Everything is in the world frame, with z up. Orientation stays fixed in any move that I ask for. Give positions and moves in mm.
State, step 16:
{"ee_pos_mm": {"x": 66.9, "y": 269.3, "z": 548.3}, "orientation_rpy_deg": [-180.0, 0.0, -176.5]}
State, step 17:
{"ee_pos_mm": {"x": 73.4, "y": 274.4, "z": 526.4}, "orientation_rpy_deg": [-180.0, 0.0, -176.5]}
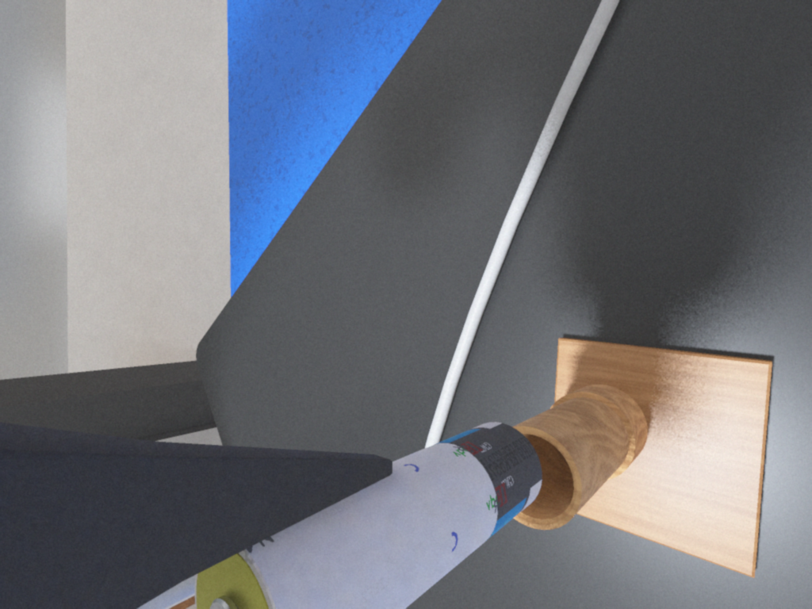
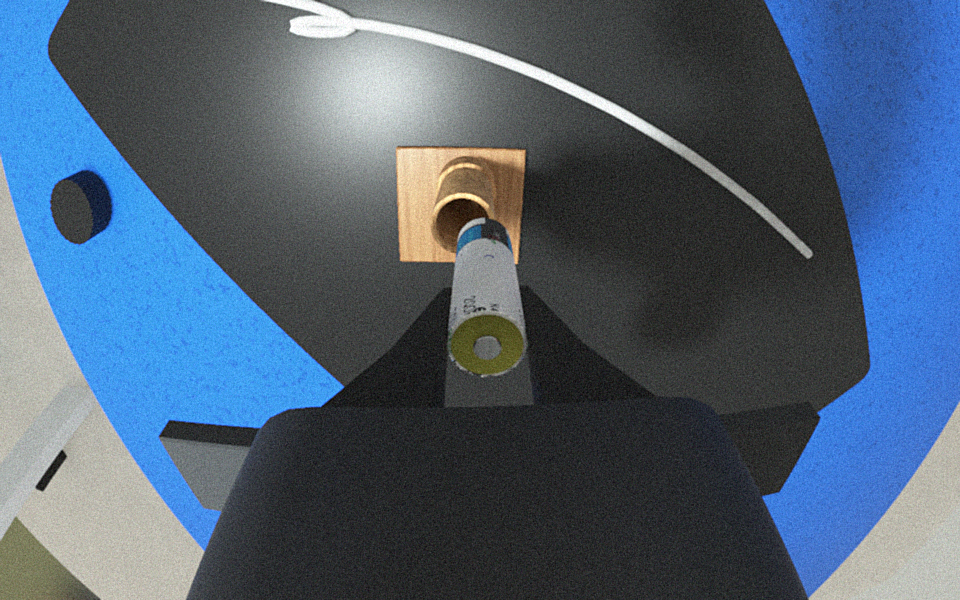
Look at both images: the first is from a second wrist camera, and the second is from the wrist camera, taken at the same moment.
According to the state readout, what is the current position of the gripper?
{"x": 73.4, "y": 274.4, "z": 526.4}
